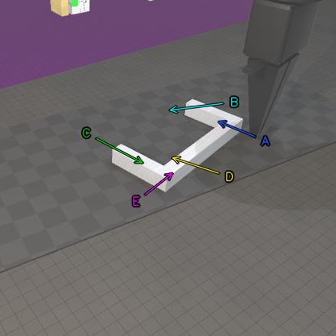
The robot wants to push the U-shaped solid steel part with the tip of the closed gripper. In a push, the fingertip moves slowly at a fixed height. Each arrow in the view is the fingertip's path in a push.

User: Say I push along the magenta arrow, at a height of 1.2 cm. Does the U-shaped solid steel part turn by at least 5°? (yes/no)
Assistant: no
